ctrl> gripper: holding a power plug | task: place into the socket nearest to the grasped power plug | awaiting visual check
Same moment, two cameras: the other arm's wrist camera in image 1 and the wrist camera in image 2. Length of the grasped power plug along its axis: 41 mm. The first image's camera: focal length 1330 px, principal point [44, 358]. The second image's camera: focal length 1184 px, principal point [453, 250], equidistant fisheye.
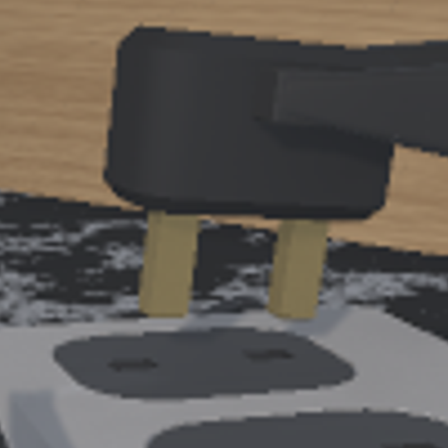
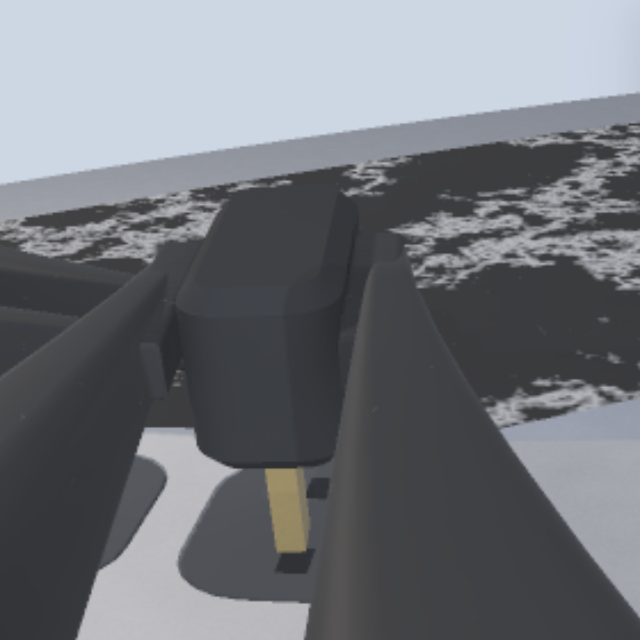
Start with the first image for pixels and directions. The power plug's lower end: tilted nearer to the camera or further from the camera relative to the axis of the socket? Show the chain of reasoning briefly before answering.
If it were straight, the power plug would be seen about 75° from end-on
It's seen about 78° from end-on
Its top leans 78 - 75 = 3° further from the camera, so its lower end points nearer to the camera
=> nearer

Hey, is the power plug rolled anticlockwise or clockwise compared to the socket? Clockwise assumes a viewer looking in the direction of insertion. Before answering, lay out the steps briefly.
Across its lower end, its midline runs from [142, 315] to [307, 317]
Matched to the socket, that would run from [139, 312] to [311, 319]
So it's rolled about 5° anticlockwise
=> anticlockwise

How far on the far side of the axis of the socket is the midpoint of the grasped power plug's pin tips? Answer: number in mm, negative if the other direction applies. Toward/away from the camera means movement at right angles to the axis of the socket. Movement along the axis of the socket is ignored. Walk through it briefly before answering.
The first image: lower end at [227, 316], socket at [201, 359]
The second image: lower end at [301, 496], socket at [309, 522]
Let g be the gap along the axis, d the offset away from the first image's camera, and s the offset to the right in the first image
s ≈ 3.6 mm
In the first image it looks 6.8 mm out along the axis: 0.96 g + 0.28 d = 6.8
In the second image it looks -0.8 mm across the axis (right is positive): 0.81 d - 0.59 s = -0.8
Solving: g = 6.6 mm, d = 1.6 mm
=> 1.6

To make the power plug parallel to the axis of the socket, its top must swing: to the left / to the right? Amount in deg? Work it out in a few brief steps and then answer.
Lower end at [227, 316]
30 mm back along its center line: [255, 116]
If it were straight, that would be at [236, 116]
The difference has a component of 18.3 px to the right
At about 6.94 px/mm, that's 18.3 / 6.94 = 2.6 mm
Its top leans asin(2.6 / 30) = 5° that way, so its lower end points to the left
=> left, 5 degrees
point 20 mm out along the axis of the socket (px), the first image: [207, 230]
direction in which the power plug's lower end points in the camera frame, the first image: [-0.10, 0.96, 0.26]
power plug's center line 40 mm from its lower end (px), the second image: [272, 238]
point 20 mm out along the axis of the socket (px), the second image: [298, 401]
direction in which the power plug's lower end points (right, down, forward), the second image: [0.04, 0.93, 0.38]
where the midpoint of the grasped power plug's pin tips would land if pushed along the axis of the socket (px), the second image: [305, 535]
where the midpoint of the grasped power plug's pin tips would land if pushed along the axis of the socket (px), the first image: [225, 357]

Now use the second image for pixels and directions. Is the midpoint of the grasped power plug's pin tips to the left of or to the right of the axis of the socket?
left

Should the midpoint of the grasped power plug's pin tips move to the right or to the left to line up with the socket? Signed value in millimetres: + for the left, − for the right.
-0.8
